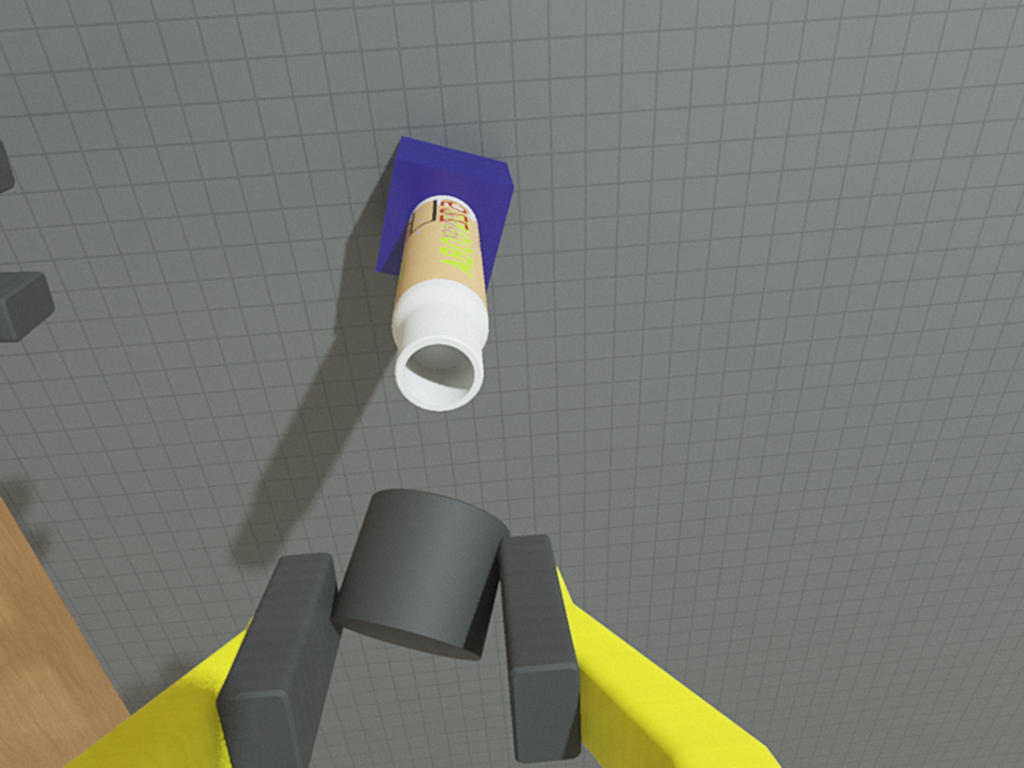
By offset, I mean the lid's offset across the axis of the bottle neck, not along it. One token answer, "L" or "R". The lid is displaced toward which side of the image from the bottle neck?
R
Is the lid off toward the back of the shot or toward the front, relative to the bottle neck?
Toward the back
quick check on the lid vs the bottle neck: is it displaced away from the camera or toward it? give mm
away from the camera, 1.1 mm
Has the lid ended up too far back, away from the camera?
Yes
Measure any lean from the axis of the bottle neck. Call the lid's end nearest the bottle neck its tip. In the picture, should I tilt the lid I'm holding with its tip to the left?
Yes
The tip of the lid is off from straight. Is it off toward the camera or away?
toward
